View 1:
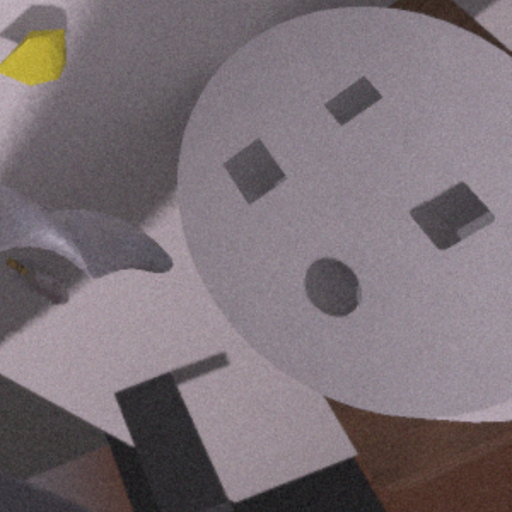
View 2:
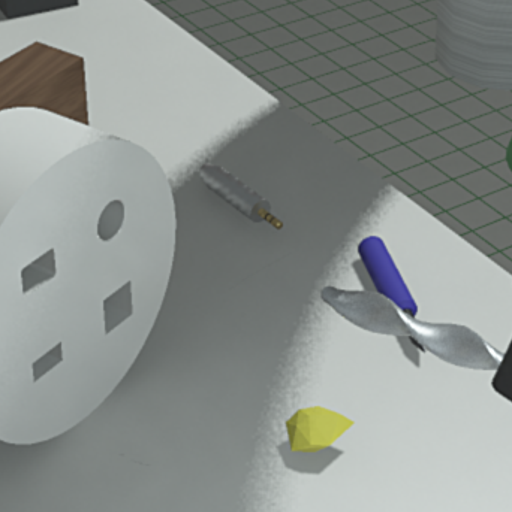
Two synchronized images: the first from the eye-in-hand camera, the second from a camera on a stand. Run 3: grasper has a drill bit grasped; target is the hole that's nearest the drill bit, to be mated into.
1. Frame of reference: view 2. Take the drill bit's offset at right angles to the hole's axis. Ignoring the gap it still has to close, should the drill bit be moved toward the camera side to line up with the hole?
No
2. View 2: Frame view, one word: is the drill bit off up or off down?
up
